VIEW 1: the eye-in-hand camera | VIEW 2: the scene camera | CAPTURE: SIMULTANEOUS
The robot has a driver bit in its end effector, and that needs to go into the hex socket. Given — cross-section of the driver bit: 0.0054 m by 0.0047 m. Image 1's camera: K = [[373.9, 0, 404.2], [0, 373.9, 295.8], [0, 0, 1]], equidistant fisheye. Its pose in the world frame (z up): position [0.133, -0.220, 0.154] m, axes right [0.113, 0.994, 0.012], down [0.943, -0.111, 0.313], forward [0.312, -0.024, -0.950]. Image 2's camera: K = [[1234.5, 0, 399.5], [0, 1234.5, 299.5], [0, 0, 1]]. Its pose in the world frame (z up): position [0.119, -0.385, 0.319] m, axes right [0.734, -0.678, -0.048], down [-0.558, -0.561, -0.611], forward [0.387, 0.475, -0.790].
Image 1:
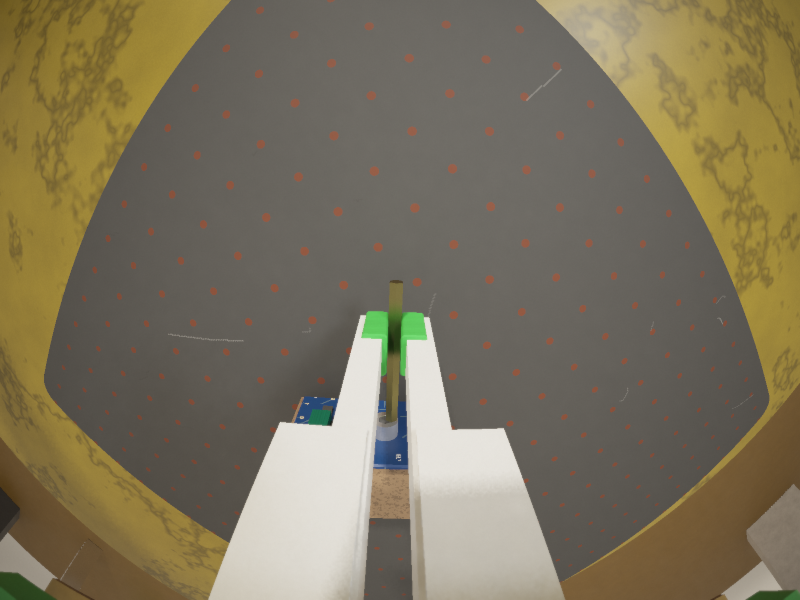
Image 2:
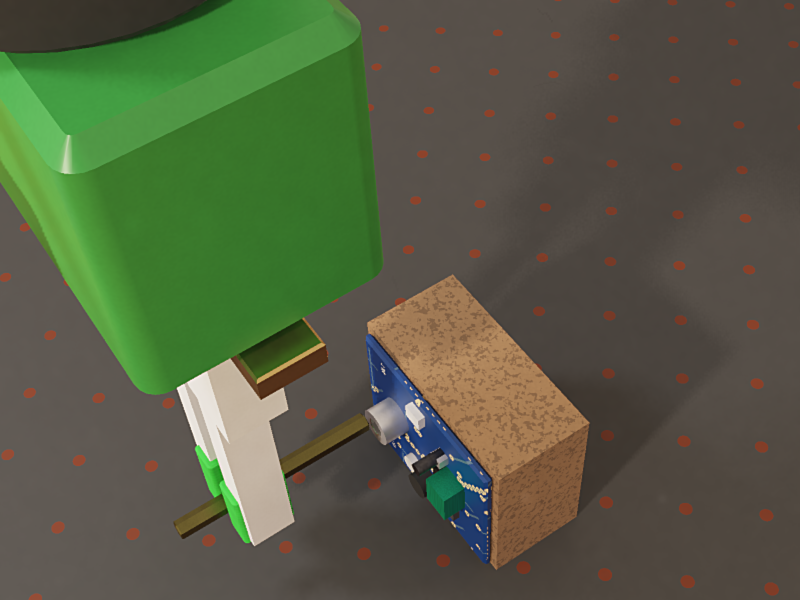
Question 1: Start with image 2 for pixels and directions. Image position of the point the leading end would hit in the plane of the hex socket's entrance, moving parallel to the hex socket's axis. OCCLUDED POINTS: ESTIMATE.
(370,418)

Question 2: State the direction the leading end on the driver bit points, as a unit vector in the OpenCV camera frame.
[0.83, -0.46, 0.31]

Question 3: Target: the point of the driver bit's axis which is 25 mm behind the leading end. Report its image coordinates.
(287,466)

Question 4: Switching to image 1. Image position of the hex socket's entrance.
(385,419)

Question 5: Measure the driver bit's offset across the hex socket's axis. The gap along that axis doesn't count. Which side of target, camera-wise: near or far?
Near.

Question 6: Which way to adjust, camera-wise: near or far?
Far.

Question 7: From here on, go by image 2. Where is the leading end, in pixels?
(365,420)

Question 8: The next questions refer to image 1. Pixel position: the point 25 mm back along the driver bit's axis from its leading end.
(393,366)

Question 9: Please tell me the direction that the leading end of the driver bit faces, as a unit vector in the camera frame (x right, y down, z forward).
[-0.04, 0.95, 0.32]

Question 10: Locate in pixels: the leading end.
(391,419)

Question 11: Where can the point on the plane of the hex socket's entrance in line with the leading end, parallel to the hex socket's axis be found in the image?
(391,421)

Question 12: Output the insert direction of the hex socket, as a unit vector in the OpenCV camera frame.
[-0.04, 0.95, 0.31]

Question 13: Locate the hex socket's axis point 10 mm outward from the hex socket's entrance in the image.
(385,399)

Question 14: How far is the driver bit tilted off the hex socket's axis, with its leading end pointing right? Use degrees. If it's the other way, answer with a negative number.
0

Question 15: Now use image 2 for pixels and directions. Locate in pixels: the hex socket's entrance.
(375,427)

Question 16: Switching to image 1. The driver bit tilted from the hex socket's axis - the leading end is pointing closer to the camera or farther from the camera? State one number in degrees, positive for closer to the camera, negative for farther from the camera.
0

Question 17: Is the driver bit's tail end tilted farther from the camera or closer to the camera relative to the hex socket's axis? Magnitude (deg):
0°

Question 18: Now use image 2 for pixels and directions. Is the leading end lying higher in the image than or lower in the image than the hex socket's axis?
Higher

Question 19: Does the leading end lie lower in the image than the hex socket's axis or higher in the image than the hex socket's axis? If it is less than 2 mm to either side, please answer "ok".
Higher
